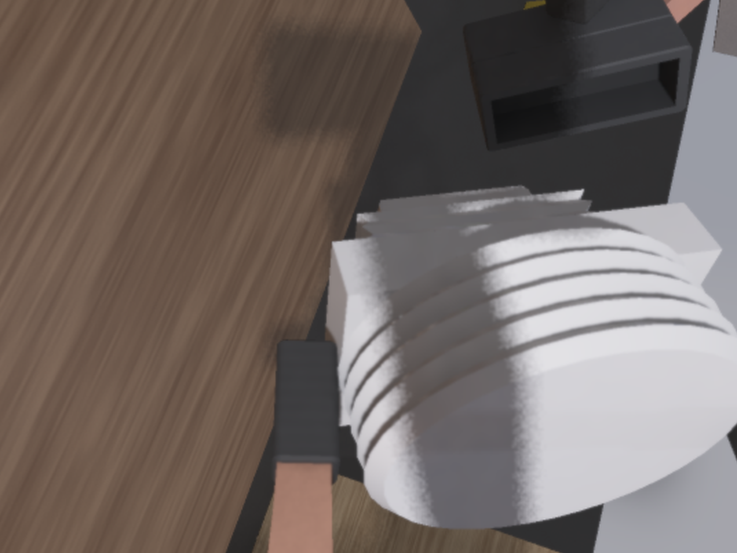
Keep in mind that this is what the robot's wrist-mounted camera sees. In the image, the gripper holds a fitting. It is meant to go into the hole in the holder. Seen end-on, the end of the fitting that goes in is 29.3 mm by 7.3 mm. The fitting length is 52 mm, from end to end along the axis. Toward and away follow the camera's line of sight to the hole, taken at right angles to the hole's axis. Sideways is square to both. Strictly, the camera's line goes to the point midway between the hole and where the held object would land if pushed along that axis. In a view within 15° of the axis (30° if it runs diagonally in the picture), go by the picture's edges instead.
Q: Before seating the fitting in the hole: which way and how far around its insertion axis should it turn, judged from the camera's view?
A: counterclockwise 19.0°
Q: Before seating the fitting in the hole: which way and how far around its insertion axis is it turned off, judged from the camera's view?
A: clockwise 19.0°
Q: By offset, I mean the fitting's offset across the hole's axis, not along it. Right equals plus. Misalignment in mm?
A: -28.5 mm
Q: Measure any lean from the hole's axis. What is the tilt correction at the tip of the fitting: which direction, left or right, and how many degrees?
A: Right, 11.6°
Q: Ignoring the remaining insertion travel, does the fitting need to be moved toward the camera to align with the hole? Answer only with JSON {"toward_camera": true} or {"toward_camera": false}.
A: {"toward_camera": true}
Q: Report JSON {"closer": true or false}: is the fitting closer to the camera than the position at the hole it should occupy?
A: {"closer": false}
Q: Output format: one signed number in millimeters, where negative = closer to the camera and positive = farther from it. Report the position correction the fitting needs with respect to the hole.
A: -3.1
